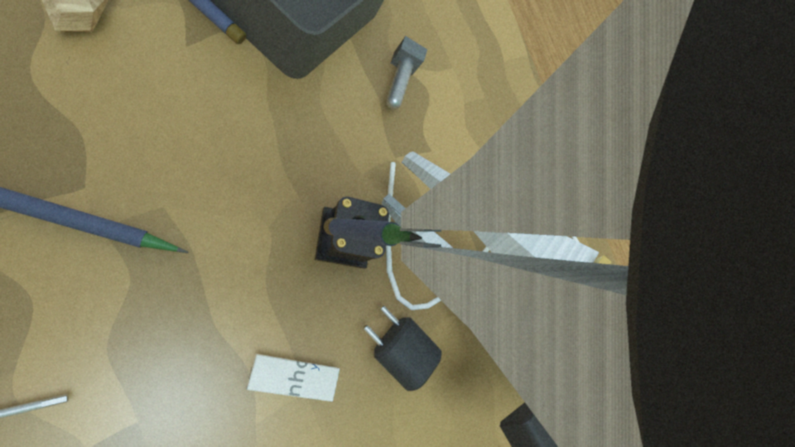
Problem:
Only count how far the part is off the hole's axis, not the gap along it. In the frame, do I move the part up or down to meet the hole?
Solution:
up
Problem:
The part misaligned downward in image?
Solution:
Yes
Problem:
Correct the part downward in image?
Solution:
No
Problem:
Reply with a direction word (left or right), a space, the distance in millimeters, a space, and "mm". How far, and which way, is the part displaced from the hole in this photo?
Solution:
left 22.0 mm
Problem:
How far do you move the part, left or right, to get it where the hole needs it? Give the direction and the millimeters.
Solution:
22.0 mm right
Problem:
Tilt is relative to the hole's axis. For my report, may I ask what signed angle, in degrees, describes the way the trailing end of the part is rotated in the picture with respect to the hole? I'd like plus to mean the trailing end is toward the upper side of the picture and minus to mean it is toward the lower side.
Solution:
-14.8°
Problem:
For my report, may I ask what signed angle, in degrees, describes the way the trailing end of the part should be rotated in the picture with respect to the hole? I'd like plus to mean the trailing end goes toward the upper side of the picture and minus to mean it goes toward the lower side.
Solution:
+14.8°
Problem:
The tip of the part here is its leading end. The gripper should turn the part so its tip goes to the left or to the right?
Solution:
So the tip goes to the right.
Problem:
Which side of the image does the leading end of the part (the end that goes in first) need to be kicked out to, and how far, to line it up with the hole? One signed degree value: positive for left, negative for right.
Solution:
-2.7°
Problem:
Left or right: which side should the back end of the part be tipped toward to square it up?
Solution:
Left
